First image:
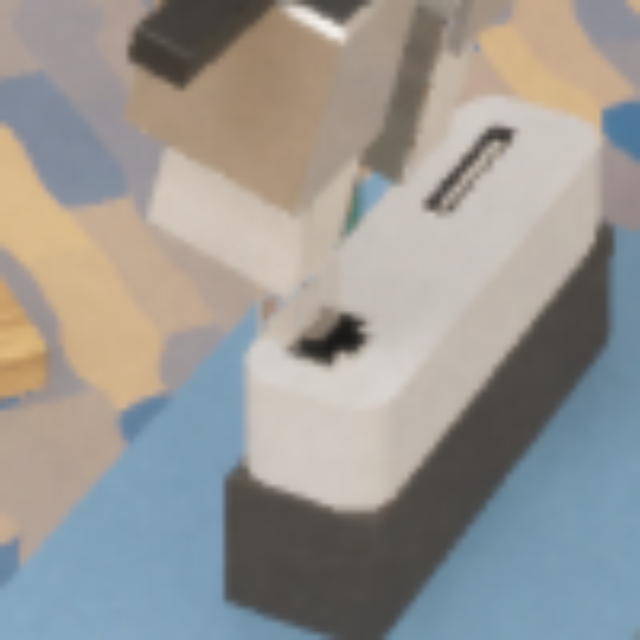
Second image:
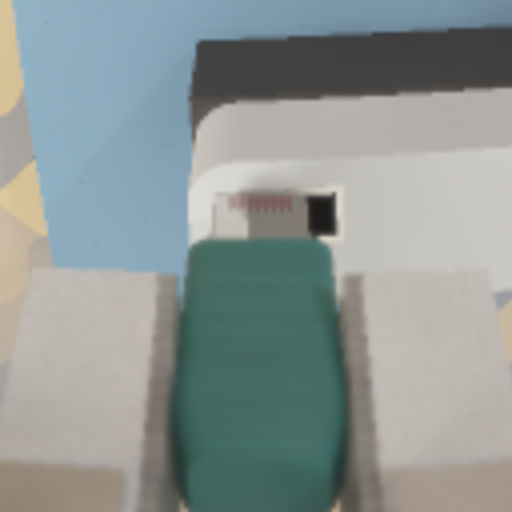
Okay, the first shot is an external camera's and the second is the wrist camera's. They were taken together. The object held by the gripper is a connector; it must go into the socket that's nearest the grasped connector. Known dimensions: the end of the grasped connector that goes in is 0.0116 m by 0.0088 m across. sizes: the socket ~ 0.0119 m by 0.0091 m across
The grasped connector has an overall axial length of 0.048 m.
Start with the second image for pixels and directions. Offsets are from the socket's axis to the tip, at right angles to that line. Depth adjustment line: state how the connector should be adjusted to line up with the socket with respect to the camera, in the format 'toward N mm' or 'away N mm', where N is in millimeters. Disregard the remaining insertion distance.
away 3.0 mm
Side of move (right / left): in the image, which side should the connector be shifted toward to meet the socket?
Right
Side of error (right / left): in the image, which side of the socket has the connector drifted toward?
Left
